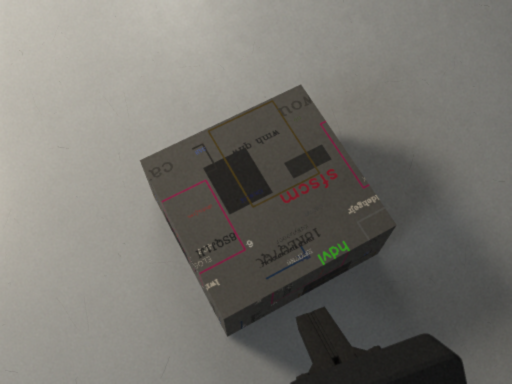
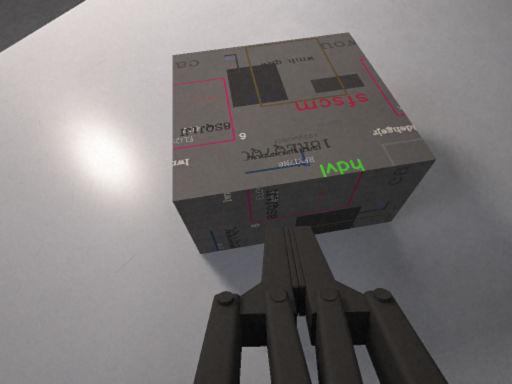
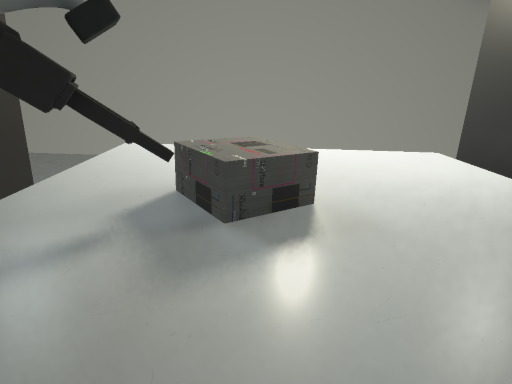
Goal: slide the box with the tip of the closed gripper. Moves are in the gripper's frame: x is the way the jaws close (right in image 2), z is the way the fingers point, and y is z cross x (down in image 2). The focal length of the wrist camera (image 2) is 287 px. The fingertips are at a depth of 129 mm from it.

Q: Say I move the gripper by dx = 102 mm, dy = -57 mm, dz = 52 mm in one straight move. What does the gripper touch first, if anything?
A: The box

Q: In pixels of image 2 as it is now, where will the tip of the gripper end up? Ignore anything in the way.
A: (469, 91)

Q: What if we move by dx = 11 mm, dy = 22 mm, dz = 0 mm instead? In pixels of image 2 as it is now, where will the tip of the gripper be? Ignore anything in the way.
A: (310, 278)

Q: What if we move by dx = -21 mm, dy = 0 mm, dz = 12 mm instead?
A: (243, 228)

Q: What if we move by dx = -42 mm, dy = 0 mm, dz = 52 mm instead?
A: (213, 198)

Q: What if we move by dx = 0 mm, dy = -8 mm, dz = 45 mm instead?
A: (281, 188)
